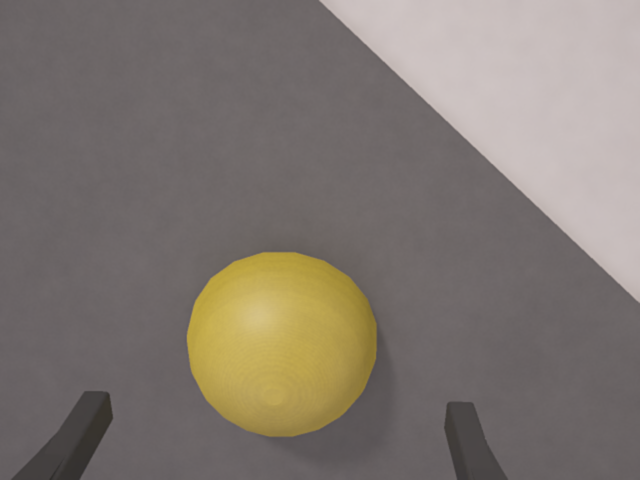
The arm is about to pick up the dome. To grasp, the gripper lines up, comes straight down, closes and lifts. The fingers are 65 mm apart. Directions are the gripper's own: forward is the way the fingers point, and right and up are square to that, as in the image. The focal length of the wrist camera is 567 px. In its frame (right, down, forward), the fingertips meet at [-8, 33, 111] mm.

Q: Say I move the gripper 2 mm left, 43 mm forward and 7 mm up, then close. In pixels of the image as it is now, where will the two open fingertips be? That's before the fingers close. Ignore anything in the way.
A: [161, 276] and [410, 282]

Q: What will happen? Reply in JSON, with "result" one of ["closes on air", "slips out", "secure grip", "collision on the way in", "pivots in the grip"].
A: {"result": "slips out"}

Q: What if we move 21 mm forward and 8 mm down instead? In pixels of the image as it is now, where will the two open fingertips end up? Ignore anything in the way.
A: [149, 374] and [425, 382]
